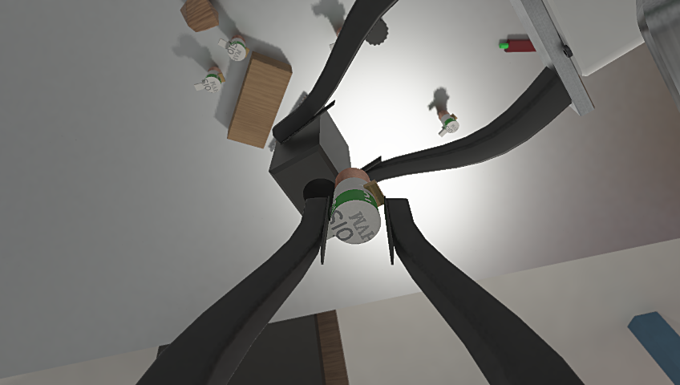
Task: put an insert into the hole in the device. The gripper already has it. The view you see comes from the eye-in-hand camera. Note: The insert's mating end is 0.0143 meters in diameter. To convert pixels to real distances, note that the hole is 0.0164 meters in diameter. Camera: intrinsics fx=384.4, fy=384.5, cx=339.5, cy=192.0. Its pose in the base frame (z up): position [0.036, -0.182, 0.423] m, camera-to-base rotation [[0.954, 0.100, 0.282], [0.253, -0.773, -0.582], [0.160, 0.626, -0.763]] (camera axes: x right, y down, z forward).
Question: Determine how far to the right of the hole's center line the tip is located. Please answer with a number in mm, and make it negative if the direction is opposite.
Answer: 14

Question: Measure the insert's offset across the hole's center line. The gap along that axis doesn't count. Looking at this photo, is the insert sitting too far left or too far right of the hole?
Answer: It's sitting too far right.

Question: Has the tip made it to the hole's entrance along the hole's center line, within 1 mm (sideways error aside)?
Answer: no

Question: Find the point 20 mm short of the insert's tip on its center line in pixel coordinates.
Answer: (354, 201)

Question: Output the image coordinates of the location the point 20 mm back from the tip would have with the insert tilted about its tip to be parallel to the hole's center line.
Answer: (355, 205)

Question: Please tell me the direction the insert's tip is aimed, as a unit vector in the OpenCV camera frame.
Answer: [-0.01, -0.44, 0.90]

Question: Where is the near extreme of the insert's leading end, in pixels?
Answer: (351, 168)

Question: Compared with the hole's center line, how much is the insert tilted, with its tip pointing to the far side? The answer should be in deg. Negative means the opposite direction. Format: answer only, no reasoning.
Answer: 4

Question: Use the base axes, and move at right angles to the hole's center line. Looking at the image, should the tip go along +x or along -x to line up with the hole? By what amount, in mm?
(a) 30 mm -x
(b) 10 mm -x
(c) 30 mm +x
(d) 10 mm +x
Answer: b

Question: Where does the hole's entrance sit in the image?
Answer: (321, 194)

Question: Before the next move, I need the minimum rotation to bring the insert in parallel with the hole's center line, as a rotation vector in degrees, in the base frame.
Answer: [4, 3, 0]

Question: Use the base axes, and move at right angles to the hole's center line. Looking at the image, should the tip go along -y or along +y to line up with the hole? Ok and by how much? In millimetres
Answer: -y, 15 mm

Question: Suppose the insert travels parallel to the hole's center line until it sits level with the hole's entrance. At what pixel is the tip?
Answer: (350, 169)

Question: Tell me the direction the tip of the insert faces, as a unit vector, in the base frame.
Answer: [0.20, -0.18, -0.96]

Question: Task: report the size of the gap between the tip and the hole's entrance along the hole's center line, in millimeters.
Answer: 9 mm

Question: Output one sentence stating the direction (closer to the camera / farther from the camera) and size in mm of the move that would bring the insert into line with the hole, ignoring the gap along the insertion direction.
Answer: Move it 12 mm farther from the camera.

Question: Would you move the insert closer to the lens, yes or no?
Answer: No

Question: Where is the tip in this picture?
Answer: (352, 179)

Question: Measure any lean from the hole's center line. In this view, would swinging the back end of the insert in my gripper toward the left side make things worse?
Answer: Yes

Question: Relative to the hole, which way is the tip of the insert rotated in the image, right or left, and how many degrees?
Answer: Right, 2 degrees
